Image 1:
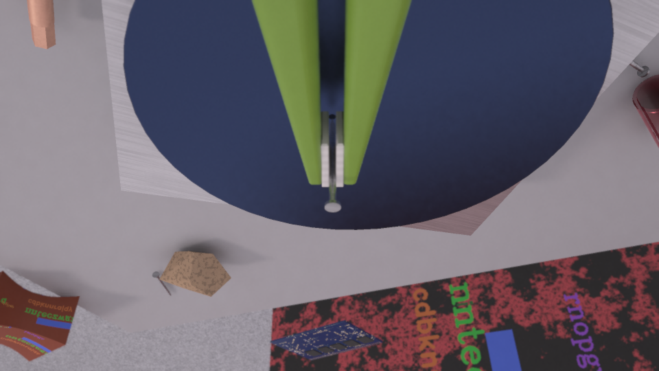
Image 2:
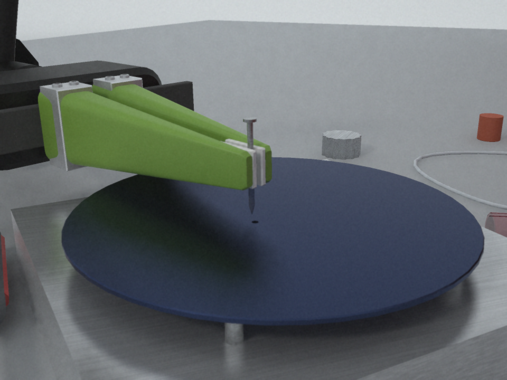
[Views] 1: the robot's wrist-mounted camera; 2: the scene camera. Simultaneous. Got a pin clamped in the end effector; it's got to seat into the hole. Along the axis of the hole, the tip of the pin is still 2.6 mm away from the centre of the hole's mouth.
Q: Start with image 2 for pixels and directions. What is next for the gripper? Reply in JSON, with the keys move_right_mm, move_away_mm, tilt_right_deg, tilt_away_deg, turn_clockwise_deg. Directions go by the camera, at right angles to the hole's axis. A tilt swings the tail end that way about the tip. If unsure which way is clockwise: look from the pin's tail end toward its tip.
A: {"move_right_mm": 1.1, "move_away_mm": -1.2, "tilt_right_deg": 1, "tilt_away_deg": 0, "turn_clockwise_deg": 0}
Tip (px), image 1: [332, 119]
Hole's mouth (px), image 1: [332, 116]
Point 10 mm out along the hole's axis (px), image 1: [332, 139]
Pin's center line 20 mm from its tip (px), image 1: [332, 167]
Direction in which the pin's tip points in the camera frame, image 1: [0.00, -0.80, 0.60]
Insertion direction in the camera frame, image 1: [-0.02, -0.81, 0.59]
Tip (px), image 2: [252, 214]
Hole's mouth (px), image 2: [255, 222]
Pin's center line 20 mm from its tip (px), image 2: [250, 159]
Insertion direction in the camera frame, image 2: [0.00, 0.94, 0.33]
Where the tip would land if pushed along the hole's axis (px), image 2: [252, 220]
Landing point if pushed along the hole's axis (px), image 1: [332, 113]
